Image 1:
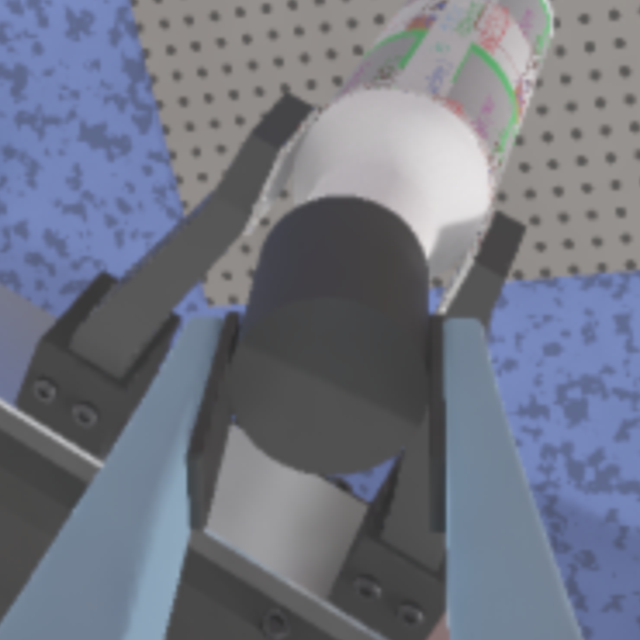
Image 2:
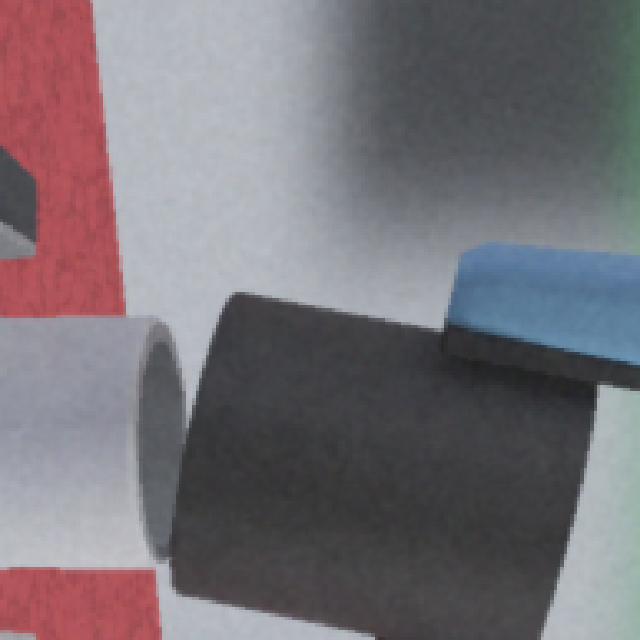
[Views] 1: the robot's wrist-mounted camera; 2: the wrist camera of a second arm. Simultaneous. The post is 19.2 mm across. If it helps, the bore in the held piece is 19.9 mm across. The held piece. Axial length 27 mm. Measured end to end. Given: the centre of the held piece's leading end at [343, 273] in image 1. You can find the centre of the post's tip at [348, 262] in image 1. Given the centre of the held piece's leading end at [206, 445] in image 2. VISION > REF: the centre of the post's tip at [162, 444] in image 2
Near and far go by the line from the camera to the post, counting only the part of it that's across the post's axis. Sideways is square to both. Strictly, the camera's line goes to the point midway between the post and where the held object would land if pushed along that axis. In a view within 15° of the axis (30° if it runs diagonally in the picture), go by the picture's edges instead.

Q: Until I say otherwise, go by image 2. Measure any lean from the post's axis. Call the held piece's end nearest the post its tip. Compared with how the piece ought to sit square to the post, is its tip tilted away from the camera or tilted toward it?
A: Toward it

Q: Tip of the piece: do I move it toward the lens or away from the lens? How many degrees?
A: Away from the lens, 3.9°

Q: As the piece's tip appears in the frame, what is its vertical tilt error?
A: Tip tilted up

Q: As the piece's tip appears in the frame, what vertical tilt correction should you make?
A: Tip tilted down

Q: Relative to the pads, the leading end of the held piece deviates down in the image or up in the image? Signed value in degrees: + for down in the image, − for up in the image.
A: 0.0
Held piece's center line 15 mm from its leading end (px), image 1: [335, 332]
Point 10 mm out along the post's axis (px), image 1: [328, 299]
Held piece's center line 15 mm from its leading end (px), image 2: [399, 484]
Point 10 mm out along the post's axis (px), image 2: [291, 444]
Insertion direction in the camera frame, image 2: [-0.98, -0.03, 0.20]
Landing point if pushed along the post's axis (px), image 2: [163, 445]
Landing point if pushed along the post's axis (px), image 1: [349, 261]
